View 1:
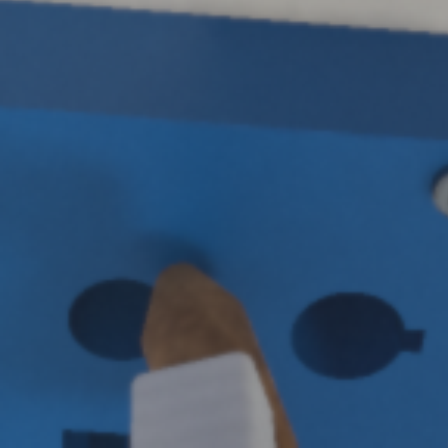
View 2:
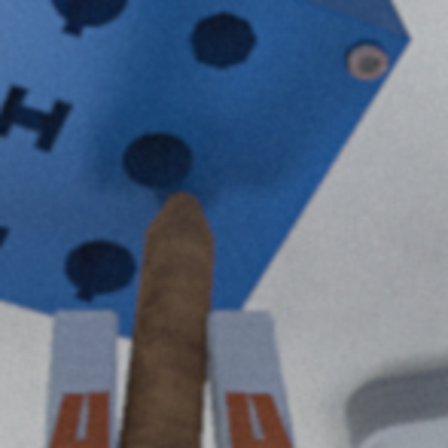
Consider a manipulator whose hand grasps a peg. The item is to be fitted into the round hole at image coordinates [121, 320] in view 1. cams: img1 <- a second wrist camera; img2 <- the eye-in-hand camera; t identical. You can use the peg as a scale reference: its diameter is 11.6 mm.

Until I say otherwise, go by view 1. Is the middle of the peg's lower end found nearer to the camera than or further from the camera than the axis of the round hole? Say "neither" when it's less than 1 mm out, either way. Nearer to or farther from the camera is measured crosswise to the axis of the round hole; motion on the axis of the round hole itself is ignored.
Nearer
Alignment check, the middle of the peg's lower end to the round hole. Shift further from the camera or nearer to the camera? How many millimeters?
Further, 6.8 mm
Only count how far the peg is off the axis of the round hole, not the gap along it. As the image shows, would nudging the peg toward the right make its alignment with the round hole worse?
Yes
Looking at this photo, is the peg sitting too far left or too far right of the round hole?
It's sitting too far right.
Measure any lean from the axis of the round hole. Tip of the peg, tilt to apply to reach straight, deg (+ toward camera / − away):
-4.0°
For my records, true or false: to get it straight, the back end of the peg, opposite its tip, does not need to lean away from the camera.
True
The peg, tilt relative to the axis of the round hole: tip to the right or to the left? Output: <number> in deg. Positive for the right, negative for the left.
-15.3
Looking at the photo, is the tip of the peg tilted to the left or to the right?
To the left.
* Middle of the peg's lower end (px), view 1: (176, 279)
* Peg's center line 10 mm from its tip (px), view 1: (202, 353)
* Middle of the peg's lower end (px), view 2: (183, 201)
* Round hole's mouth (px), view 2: (157, 160)
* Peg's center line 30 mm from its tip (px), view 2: (165, 386)
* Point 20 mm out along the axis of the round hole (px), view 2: (163, 255)
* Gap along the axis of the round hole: 0.8 mm
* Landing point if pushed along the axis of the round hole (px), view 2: (183, 197)
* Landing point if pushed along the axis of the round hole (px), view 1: (176, 274)
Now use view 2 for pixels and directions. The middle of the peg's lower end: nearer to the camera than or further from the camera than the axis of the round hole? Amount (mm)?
Further, 8.3 mm
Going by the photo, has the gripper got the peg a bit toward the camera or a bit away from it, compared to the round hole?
A bit away from the camera, 8.3 mm.
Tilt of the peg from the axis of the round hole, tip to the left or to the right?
Right
